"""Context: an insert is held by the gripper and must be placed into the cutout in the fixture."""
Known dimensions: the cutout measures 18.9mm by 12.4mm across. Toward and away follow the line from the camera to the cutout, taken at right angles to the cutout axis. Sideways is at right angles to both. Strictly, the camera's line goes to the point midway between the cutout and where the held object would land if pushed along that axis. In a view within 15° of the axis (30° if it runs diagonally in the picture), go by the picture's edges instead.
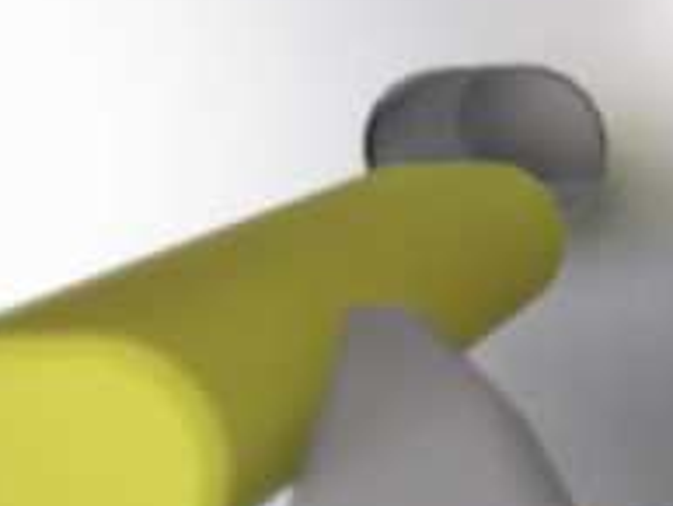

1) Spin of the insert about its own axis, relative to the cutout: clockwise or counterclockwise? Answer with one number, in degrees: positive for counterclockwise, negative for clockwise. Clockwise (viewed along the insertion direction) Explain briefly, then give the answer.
Across its tip, its midline runs from (447, 172) to (457, 299)
Matched to the cutout, that would run from (446, 172) to (458, 299)
So it's rolled about 1° clockwise
Answer: -1
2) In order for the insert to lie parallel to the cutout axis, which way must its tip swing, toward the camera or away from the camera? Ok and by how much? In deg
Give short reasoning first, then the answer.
Tip at (452, 236)
50 mm back along its center line: (86, 432)
If it were straight, that would be at (136, 423)
The difference has a component of 48.1 px away from the camera
At about 20.8 px/mm, that's 48.1 / 20.8 = 2.3 mm
Its tail end leans asin(2.3 / 50) = 3° that way, so its tip points toward the camera
Answer: away, 3°
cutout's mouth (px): (485, 148)
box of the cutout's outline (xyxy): [371, 72, 598, 223]
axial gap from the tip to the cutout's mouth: 10.8 mm
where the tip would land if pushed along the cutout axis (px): (490, 213)
